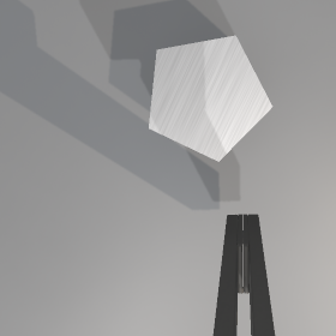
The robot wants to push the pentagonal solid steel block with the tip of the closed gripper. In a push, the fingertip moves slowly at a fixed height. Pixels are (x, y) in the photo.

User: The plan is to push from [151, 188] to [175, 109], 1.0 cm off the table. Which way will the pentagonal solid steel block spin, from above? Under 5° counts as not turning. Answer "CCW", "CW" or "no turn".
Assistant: CW
